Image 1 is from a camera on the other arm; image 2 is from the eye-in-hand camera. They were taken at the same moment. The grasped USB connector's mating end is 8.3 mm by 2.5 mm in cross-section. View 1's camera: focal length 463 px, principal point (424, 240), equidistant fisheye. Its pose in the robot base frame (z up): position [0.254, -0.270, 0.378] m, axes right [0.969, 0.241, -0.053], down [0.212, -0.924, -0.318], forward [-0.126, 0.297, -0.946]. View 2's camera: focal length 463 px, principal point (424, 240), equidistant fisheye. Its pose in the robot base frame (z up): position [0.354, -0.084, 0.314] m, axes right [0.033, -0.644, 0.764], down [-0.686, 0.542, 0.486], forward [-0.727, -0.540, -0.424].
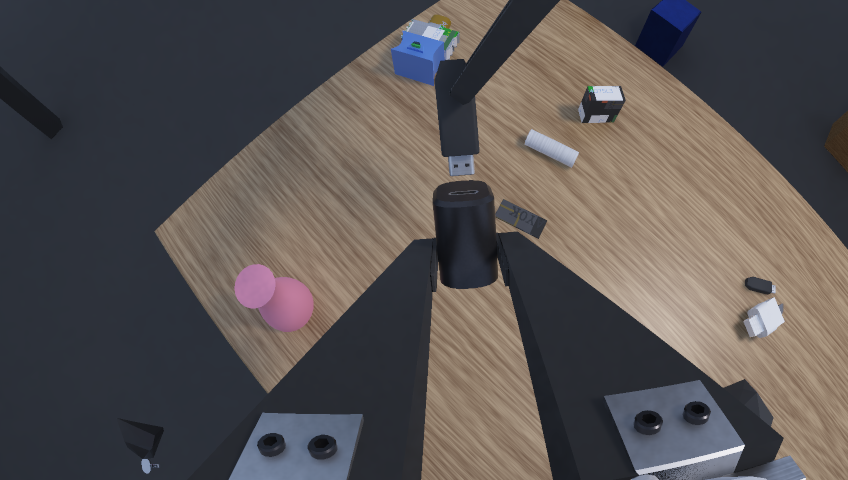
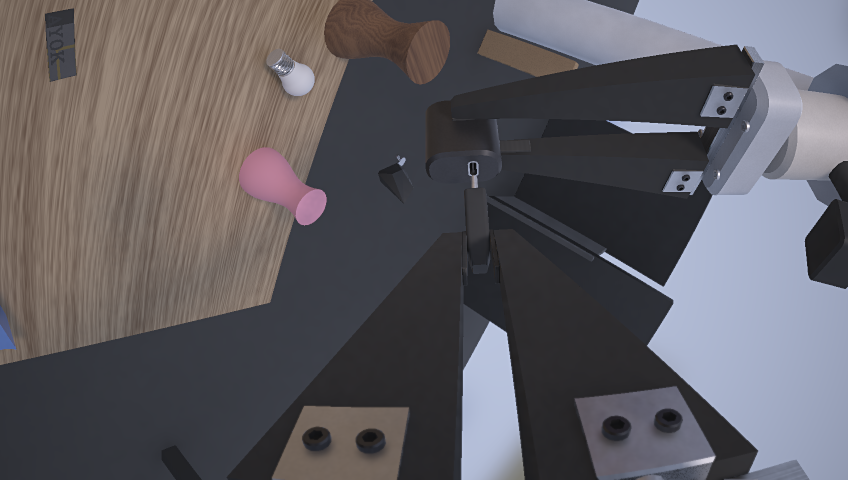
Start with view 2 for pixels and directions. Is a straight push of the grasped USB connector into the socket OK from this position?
Yes. It's lined up and straight, so slide it straight in.
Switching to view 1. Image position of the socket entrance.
(463, 192)
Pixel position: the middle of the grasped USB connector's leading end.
(462, 174)
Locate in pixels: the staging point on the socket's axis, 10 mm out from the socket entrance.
(461, 162)
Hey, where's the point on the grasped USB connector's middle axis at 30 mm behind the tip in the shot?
(454, 82)
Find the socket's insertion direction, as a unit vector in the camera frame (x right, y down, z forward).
[0.10, 0.93, 0.35]
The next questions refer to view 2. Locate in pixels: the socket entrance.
(473, 168)
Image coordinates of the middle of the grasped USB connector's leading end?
(474, 181)
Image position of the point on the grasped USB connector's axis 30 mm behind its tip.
(478, 250)
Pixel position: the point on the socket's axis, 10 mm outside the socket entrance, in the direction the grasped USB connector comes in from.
(474, 189)
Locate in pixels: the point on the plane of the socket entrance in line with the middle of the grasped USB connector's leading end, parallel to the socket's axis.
(473, 168)
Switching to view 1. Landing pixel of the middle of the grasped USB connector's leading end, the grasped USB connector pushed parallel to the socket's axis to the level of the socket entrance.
(463, 192)
